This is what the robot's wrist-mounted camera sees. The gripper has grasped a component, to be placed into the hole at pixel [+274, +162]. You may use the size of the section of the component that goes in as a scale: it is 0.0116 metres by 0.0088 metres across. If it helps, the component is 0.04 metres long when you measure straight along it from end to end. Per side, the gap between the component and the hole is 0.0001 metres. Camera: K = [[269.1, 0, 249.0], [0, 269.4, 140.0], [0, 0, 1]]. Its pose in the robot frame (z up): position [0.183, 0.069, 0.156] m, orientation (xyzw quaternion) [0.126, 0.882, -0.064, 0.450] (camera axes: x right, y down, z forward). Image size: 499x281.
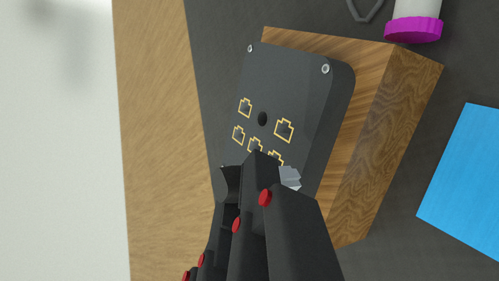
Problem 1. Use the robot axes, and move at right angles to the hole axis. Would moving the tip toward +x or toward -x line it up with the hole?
+x
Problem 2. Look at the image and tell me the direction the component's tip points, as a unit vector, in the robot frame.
[0.02, 0.03, -1.00]
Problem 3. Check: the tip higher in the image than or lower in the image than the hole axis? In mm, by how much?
Lower, 9.5 mm
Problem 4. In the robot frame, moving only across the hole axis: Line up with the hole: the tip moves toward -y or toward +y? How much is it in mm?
-y, 12.6 mm
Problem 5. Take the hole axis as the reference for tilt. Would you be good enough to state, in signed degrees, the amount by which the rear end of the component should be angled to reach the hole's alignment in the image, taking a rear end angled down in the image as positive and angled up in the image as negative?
+2°
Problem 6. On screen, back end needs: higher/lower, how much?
Lower, 2°
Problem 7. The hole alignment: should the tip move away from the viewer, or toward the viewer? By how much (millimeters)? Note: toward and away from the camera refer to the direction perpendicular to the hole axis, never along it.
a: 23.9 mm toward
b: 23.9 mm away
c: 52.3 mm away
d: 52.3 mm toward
b
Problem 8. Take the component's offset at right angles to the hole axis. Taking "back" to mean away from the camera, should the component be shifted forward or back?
back
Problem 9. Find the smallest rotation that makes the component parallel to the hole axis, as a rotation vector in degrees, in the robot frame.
[-2, 1, 0]
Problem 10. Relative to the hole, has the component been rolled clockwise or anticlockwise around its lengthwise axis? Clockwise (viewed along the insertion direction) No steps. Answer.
Clockwise
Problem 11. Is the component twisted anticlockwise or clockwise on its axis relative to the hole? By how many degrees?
Clockwise, 25 degrees
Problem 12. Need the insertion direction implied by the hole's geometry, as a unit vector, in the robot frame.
[0.00, 0.00, -1.00]
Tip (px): (292, 179)
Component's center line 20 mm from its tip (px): (259, 182)
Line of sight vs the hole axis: 49 degrees
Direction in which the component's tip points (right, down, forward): [0.80, 0.03, 0.60]
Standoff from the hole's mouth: 10.4 mm
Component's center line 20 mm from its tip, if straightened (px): (259, 183)
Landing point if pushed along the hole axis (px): (307, 177)
